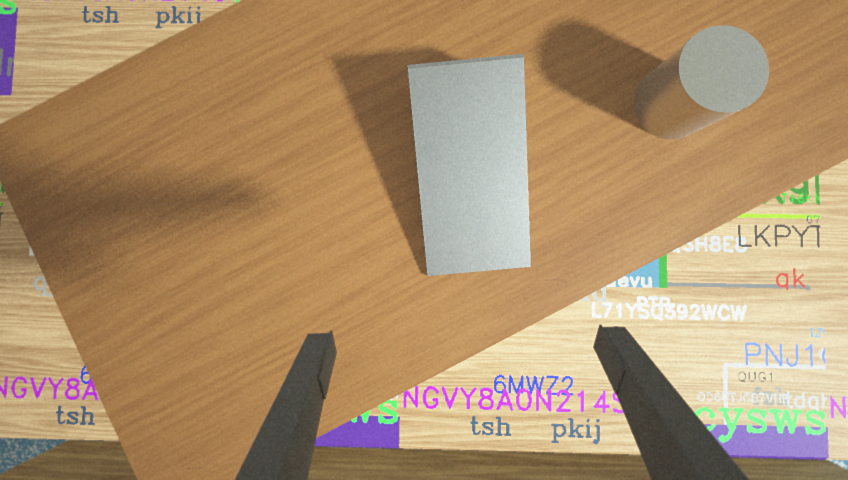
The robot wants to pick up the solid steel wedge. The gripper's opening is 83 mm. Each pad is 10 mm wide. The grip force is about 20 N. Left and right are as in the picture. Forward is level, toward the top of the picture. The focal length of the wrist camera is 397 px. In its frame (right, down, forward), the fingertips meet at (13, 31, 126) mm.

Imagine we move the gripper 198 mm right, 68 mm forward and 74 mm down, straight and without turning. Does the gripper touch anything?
No
